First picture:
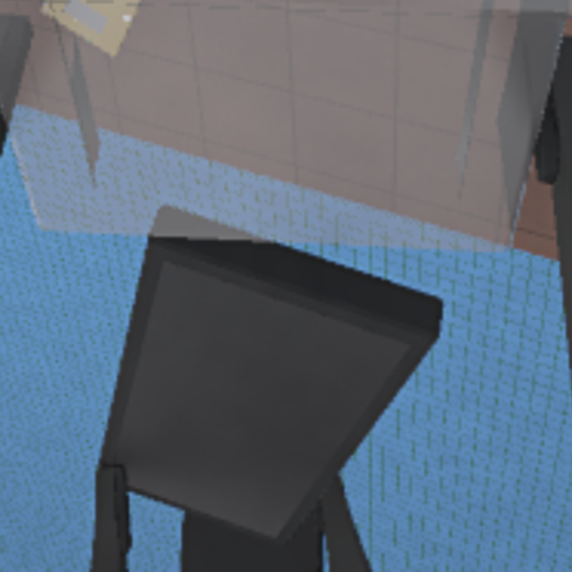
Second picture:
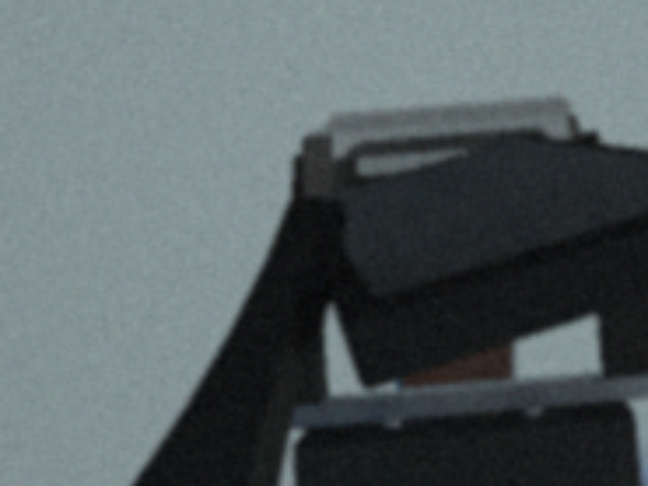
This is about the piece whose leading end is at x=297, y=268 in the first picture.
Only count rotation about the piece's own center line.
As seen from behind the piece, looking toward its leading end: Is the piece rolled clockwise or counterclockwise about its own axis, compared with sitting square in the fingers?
counterclockwise
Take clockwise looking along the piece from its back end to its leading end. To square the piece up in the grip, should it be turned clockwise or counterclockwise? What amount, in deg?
18° clockwise
